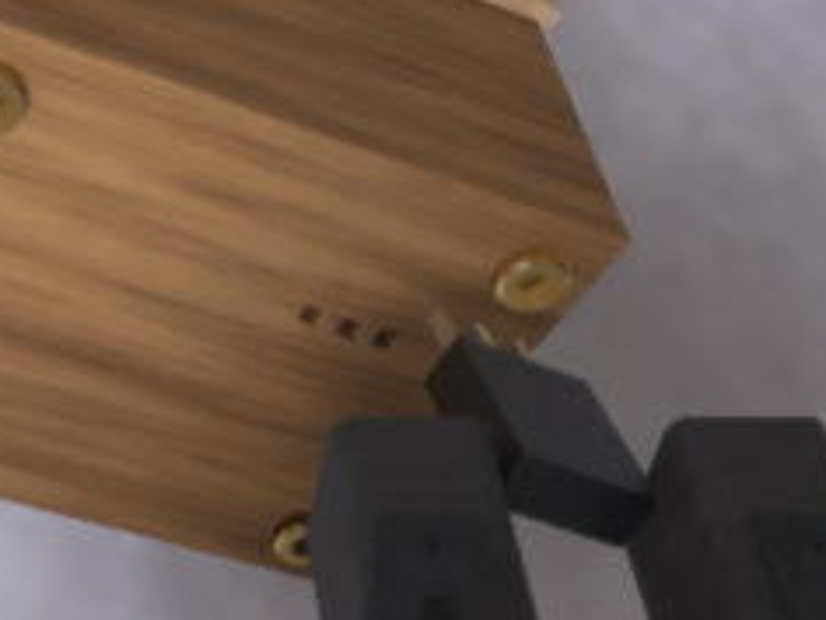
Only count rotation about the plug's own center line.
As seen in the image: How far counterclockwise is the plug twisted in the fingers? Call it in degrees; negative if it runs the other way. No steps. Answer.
-25

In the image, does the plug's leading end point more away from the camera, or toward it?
Away

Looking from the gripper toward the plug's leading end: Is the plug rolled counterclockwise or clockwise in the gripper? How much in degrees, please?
Clockwise, 25°

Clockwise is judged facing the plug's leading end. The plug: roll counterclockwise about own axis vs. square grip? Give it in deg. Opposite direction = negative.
+25

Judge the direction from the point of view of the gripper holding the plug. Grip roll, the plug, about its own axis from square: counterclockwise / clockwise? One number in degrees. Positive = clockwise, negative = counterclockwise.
+25
